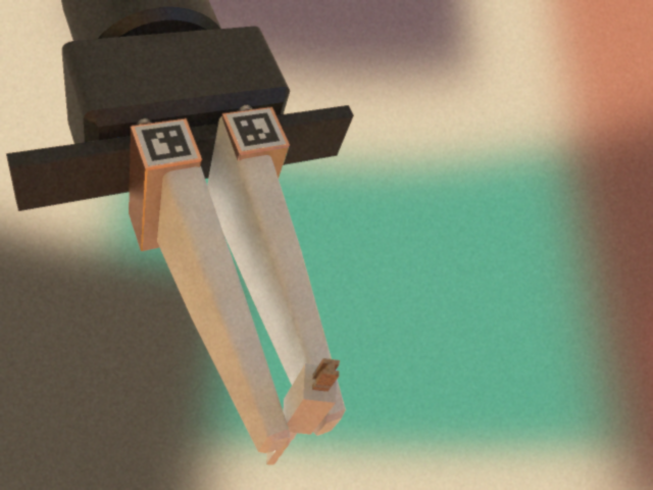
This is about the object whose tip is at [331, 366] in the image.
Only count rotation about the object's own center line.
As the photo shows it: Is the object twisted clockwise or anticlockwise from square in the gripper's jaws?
Clockwise
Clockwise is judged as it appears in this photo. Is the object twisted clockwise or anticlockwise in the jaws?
Clockwise
